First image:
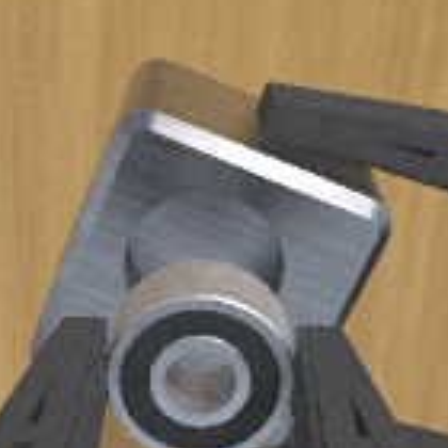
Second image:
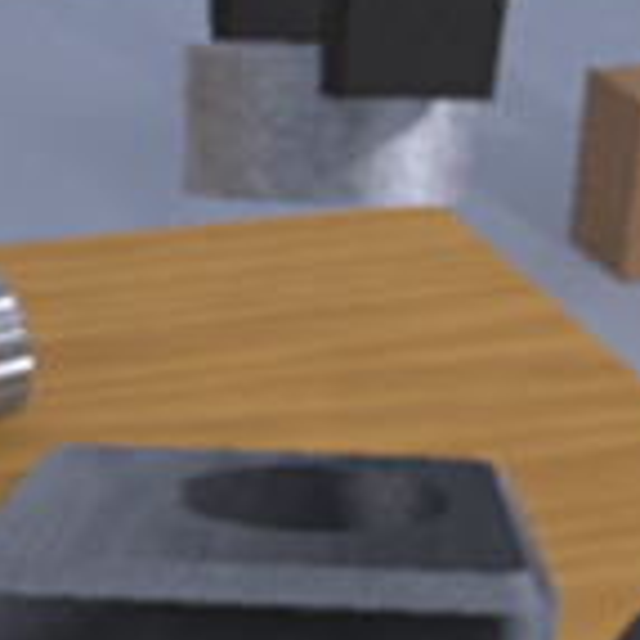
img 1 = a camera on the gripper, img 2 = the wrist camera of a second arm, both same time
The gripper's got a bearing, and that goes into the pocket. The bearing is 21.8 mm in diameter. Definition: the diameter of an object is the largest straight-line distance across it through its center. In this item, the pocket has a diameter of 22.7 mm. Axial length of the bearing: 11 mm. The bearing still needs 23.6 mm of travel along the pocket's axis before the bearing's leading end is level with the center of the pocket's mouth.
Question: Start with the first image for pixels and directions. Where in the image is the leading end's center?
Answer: (201, 341)

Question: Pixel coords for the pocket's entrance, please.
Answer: (203, 268)

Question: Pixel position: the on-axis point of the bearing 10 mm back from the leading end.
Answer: (200, 380)

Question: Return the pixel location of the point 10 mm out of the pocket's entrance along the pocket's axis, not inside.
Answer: (202, 297)

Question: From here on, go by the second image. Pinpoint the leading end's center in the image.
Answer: (323, 195)

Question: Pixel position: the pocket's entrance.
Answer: (310, 495)

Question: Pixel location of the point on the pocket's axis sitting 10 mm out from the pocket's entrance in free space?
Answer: (314, 372)

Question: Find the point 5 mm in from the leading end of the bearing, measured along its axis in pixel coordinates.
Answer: (326, 127)

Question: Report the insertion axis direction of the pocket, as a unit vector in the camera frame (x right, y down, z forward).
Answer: [-0.02, 0.96, 0.29]

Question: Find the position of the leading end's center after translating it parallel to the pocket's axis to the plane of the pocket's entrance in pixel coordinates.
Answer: (313, 495)

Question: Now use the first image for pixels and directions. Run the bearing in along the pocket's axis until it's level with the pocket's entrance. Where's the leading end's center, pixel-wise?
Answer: (204, 266)

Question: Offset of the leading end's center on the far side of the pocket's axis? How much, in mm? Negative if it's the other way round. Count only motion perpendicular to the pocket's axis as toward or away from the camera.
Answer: 0

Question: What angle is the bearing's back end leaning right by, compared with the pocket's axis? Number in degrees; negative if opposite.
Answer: 0
